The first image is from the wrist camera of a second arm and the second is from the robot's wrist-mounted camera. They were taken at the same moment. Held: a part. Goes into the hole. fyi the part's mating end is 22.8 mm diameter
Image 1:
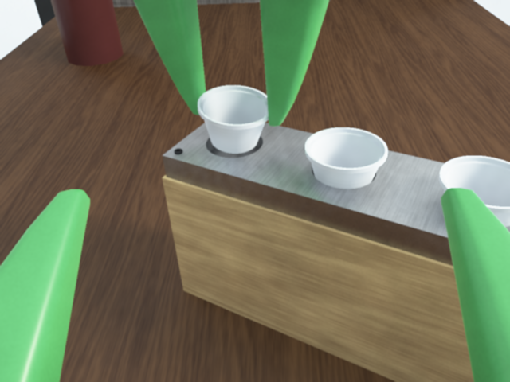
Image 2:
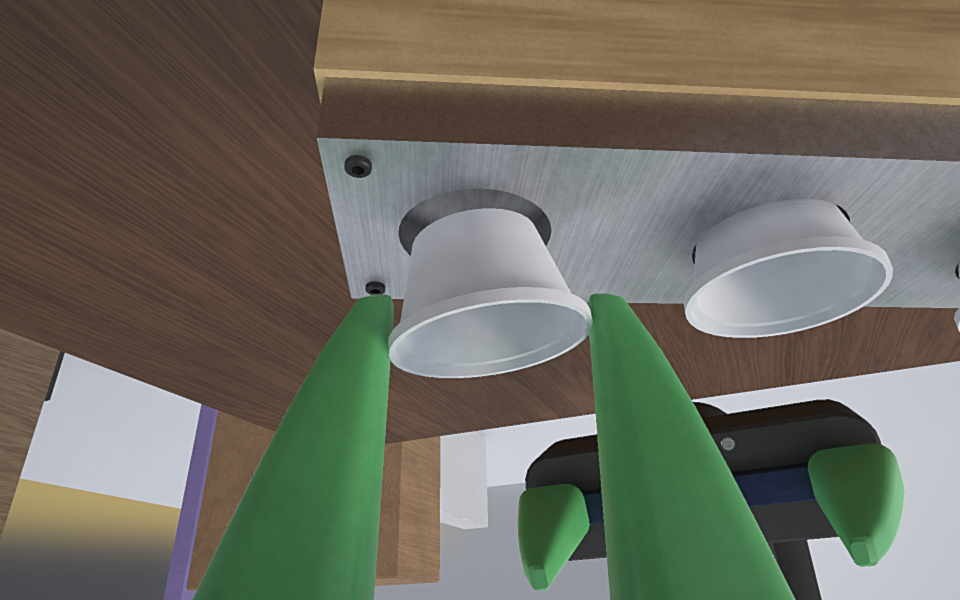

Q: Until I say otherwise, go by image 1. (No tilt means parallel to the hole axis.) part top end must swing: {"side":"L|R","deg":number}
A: {"side":"L","deg":4.8}
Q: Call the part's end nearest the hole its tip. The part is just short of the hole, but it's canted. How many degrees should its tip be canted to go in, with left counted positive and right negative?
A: -4.8°
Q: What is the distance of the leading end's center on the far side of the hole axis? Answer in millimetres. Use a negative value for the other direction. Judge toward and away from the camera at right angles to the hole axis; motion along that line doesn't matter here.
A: +0.3
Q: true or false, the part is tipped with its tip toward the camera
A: false
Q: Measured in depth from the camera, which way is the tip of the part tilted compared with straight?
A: Away from the camera
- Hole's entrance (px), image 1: (234,142)
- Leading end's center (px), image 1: (234,139)
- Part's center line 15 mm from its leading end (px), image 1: (235,113)
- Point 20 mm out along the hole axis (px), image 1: (231,105)
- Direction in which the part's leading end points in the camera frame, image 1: [-0.06, 0.73, 0.68]
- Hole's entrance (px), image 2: (475,236)
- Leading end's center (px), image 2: (474,243)
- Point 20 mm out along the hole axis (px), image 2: (477,335)
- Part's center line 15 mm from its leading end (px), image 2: (487,318)
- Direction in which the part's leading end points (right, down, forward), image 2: [-0.15, -0.90, 0.41]
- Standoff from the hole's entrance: 1.7 mm
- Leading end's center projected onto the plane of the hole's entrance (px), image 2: (474,235)
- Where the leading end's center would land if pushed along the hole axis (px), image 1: (234,142)
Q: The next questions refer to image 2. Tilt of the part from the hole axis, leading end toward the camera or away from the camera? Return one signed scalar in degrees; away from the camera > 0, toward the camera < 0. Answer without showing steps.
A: -3.4
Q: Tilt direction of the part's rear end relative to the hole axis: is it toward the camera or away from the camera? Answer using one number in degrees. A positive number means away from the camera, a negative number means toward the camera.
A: +3.4
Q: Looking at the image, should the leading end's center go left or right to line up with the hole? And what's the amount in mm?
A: Right, 0.1 mm
